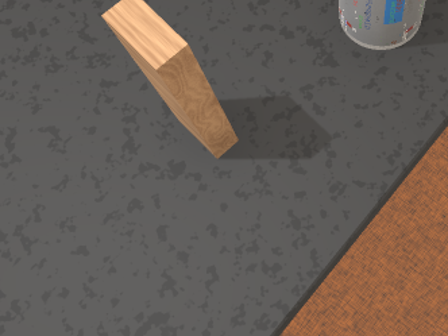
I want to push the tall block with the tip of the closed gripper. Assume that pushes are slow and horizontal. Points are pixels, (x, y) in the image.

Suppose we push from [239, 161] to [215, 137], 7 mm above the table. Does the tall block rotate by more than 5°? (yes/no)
no
